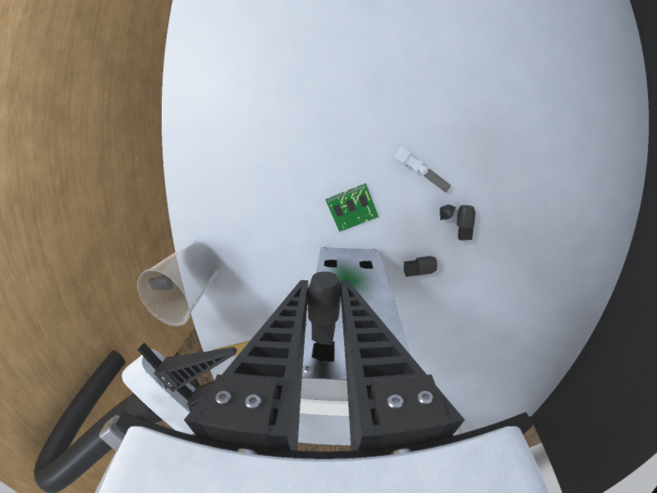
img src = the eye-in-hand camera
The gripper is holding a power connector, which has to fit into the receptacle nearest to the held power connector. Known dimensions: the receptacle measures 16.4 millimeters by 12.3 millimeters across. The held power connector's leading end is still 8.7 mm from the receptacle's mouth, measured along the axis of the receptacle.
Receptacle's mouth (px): (323, 350)
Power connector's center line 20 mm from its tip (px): (324, 306)
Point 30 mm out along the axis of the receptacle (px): (324, 310)
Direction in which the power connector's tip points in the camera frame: [-0.01, 0.93, 0.36]
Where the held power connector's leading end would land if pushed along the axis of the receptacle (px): (323, 345)
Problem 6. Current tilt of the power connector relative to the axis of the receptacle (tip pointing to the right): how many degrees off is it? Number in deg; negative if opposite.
0.0
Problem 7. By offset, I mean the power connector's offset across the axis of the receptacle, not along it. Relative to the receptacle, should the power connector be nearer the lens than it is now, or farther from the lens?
Nearer
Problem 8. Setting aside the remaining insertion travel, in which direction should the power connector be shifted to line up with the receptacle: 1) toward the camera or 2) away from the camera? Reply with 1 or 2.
1
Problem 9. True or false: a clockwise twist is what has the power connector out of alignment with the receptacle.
True
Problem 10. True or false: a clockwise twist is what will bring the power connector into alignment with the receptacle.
False
